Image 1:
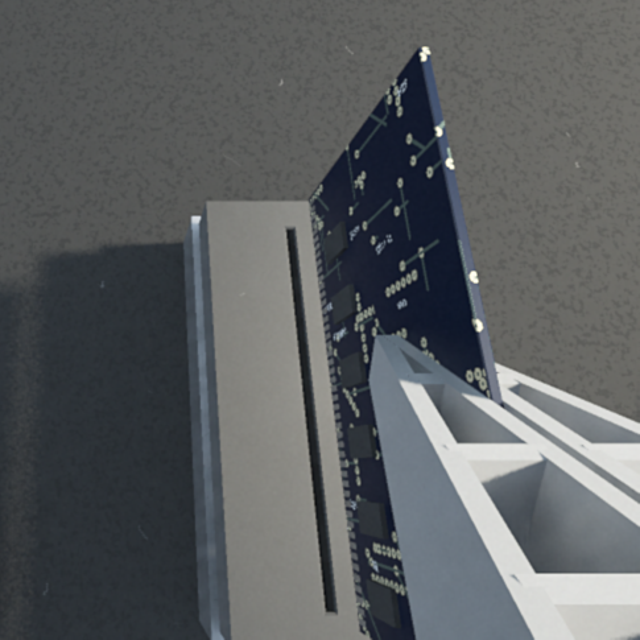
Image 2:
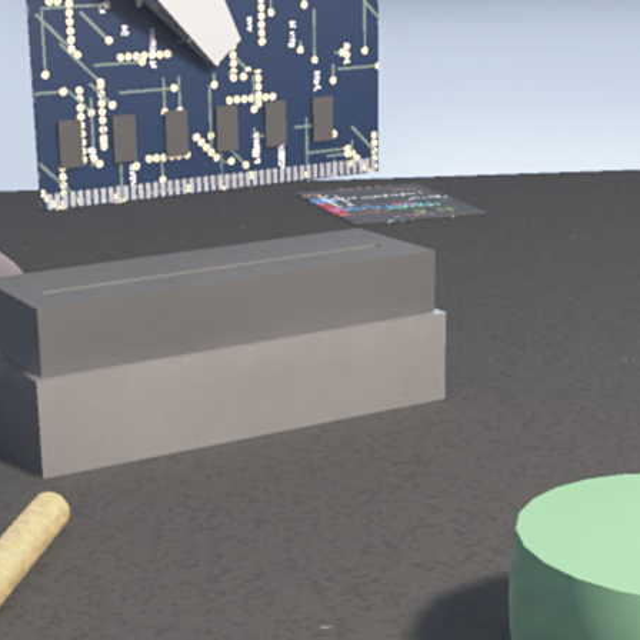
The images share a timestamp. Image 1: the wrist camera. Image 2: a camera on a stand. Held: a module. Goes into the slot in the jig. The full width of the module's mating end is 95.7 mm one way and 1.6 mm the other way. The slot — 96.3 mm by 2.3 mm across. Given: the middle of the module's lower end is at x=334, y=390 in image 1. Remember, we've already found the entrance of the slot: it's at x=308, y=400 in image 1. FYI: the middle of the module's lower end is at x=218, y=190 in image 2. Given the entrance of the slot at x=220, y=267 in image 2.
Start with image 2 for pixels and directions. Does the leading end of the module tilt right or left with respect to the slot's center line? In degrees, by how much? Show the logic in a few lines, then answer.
Leading end at x=218, y=190
30 mm back along its center line: x=214, y=70
If it were straight, that would be at x=214, y=70
The difference has a component of 0.1 px left
At about 4.03 px/mm, that's 0.1 / 4.03 = 0.0 mm
Its rear end leans asin(0.0 / 30) = 0° that way
Answer: 0°
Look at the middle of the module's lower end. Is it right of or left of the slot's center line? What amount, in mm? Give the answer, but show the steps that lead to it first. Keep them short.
Leading end at x=218, y=190, slot at x=220, y=267
Gap along the axis ≈ 20.1 mm
Pushed straight in, it lands at x=221, y=267
Its miss has a component of 0.7 px right
Scale that way ≈ 3.89 px/mm
Offset = 0.7 / 3.89 = 0.2 mm
Answer: right, 0.2 mm
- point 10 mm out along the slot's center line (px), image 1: x=320, y=396
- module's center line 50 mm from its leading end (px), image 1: x=444, y=351
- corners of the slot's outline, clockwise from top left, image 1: x=286, y=234, x=294, y=234, x=334, y=603, x=325, y=603
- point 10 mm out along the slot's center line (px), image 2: x=219, y=229
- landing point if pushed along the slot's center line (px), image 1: x=308, y=399
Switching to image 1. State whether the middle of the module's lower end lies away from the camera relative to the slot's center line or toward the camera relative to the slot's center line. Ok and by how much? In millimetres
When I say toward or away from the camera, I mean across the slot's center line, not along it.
away, 0.1 mm
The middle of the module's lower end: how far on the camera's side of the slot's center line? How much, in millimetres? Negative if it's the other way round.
-0.1
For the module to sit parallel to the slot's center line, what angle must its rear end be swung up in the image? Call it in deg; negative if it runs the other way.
0
